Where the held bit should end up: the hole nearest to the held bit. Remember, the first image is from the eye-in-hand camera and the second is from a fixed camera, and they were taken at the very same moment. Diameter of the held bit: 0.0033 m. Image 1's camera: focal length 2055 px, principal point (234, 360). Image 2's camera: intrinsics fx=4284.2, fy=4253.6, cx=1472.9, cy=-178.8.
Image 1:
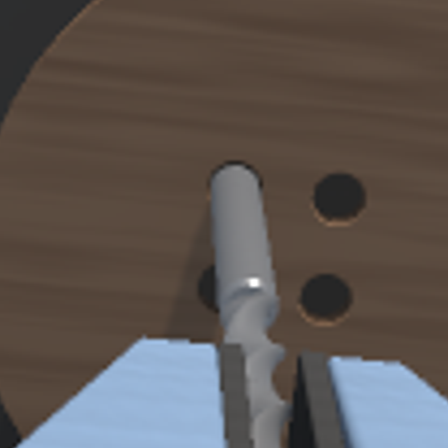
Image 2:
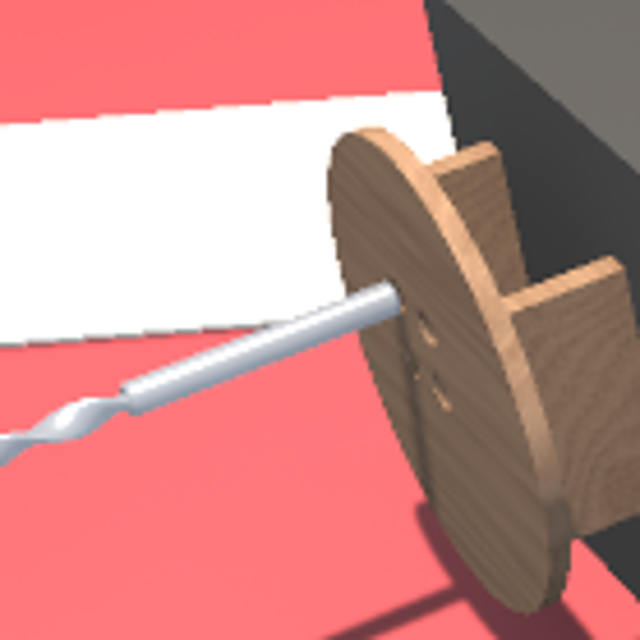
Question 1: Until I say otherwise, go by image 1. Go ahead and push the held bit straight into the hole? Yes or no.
Yes. It's lined up and straight, so slide it straight in.
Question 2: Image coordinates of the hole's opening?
(235, 188)
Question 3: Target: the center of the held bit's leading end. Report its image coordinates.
(234, 188)
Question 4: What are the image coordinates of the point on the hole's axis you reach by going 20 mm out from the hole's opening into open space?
(245, 275)
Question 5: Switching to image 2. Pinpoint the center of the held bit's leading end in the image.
(395, 296)
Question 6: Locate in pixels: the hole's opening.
(396, 296)
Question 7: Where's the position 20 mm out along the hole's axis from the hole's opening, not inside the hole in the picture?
(189, 376)
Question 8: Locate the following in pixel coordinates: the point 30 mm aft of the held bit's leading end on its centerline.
(80, 419)
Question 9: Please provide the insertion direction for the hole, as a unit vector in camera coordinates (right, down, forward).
[0.82, -0.31, 0.48]
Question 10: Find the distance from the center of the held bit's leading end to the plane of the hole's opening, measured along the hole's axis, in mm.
0 mm
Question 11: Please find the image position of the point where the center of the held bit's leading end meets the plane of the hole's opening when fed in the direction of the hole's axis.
(396, 296)
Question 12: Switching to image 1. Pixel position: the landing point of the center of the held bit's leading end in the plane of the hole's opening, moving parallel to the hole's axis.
(234, 188)
